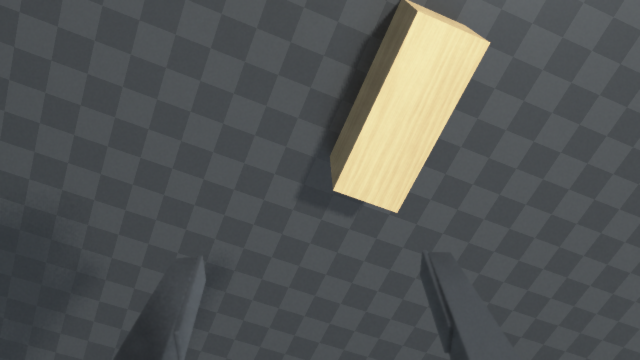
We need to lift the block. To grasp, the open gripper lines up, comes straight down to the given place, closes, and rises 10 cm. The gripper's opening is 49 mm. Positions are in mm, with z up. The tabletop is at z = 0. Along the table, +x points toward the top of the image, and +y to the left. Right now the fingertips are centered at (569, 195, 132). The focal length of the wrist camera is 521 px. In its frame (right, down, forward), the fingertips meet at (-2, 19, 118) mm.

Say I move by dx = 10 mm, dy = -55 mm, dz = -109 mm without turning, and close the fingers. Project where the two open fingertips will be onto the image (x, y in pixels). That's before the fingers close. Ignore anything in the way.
(384, 84) and (504, 82)

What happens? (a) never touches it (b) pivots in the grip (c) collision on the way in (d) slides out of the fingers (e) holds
c
